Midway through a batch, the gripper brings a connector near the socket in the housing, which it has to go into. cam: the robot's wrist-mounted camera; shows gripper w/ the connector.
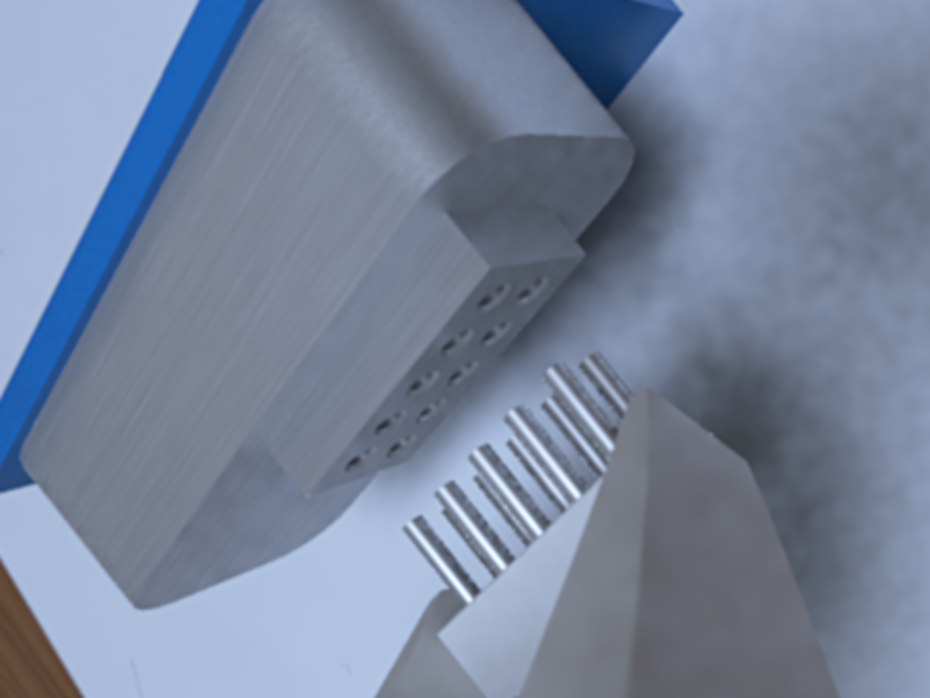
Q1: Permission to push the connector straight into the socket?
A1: Yes. It's lined up and straight, so guide it straight in.
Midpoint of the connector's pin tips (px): [497, 444]
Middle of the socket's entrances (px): [443, 378]
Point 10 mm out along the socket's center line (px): [492, 439]
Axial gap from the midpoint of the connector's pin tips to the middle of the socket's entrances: 10.9 mm
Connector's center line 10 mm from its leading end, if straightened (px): [546, 505]
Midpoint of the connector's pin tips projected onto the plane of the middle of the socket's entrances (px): [444, 377]
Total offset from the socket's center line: 0.2 mm
